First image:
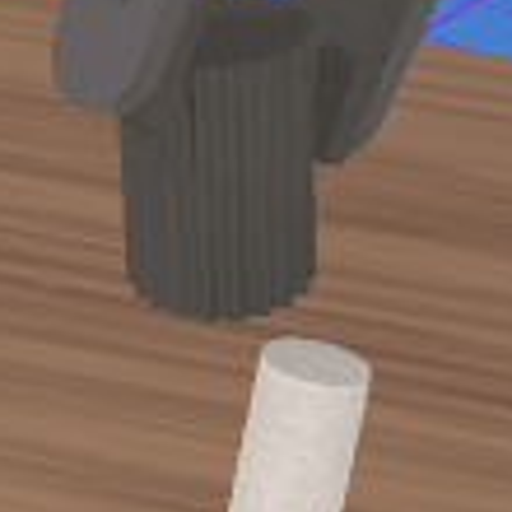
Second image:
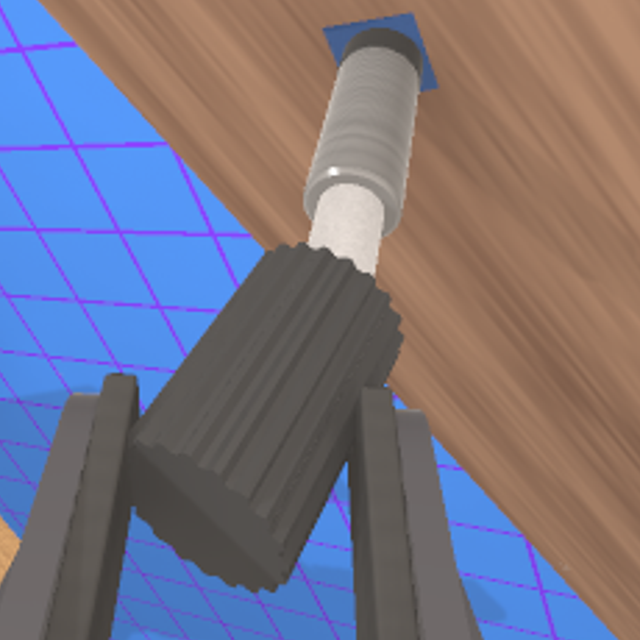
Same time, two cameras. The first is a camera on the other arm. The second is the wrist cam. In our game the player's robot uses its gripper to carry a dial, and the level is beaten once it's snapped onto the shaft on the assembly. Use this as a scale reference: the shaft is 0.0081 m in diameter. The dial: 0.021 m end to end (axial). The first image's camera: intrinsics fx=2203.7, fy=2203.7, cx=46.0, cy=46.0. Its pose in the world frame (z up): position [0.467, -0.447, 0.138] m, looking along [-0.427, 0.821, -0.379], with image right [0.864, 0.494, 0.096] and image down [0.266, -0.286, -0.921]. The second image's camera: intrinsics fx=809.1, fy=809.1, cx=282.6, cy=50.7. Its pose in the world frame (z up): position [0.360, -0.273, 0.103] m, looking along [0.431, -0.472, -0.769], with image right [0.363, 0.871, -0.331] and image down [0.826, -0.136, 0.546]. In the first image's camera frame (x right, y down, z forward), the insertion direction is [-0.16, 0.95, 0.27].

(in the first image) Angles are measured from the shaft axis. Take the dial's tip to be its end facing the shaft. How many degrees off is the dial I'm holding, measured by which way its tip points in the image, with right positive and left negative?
11°

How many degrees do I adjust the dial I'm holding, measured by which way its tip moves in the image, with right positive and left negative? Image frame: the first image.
-11°

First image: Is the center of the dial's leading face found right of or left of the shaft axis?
Left

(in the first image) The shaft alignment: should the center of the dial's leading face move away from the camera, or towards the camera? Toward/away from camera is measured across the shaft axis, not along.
Towards

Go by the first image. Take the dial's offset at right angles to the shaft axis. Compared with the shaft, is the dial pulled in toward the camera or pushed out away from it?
Pushed out

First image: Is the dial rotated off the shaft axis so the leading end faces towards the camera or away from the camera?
Away

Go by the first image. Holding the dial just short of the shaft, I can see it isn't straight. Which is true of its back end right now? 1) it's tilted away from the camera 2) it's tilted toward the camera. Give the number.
2
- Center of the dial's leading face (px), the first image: (221, 272)
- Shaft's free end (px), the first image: (316, 361)
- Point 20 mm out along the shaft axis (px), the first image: (370, 103)
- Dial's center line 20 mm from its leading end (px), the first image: (213, 36)
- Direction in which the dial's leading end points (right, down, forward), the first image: [0.06, 0.90, 0.42]
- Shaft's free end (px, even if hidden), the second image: (317, 369)
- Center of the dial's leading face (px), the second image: (326, 307)
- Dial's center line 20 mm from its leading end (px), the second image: (203, 507)
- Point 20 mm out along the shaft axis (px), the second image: (271, 585)
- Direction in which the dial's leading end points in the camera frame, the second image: [0.47, -0.46, 0.75]
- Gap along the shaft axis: 2 mm
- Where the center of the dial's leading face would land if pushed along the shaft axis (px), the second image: (330, 289)
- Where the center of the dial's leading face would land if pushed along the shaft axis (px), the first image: (216, 297)

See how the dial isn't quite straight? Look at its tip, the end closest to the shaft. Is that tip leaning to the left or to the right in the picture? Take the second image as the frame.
Right
